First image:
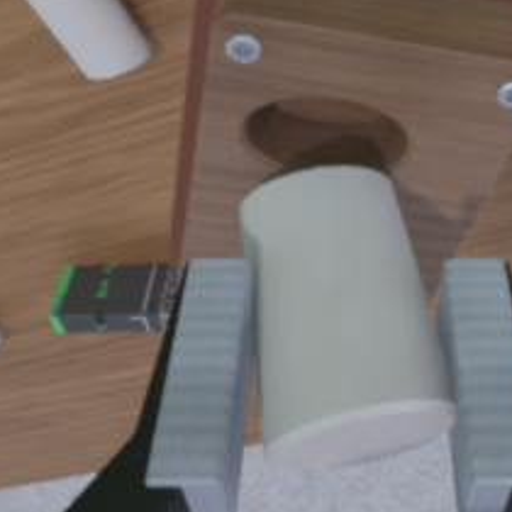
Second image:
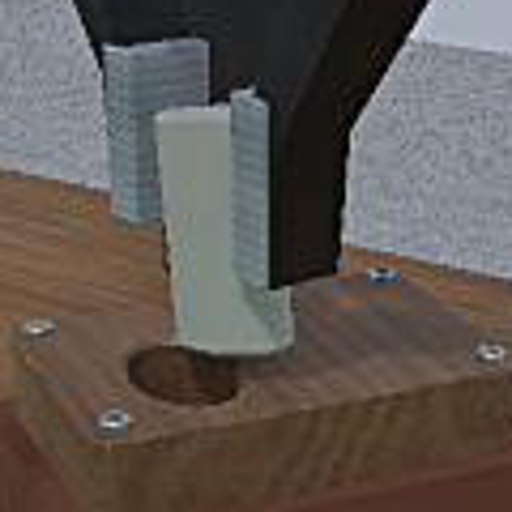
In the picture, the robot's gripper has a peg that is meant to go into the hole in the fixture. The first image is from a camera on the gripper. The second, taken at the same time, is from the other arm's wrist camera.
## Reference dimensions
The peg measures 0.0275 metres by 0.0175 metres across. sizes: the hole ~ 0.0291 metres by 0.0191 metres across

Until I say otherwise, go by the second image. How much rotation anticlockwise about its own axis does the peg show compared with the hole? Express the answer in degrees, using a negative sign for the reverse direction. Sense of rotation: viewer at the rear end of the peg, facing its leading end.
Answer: +12

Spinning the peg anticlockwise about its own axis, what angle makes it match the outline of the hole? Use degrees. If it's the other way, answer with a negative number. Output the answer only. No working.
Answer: -12

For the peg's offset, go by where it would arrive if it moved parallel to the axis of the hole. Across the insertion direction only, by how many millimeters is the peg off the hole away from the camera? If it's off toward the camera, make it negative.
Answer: +4.0 mm

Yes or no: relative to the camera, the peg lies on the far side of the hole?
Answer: Yes

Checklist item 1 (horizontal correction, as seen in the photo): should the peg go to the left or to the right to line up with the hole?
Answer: Left

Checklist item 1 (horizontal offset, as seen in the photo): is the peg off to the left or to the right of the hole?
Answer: Right

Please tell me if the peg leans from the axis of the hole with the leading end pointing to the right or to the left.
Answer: right

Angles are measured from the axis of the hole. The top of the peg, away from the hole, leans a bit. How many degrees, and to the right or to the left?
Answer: 5° to the left

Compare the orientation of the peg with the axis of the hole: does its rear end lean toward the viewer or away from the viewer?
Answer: away
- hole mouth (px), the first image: (327, 142)
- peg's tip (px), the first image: (316, 195)
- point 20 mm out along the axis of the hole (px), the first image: (324, 239)
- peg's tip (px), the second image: (234, 344)
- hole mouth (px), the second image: (182, 371)
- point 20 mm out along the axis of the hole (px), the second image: (180, 265)
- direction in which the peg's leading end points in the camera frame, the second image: [0.07, 0.93, 0.37]
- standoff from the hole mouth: 3.4 mm
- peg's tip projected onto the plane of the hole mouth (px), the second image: (235, 361)
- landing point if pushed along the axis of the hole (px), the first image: (316, 180)
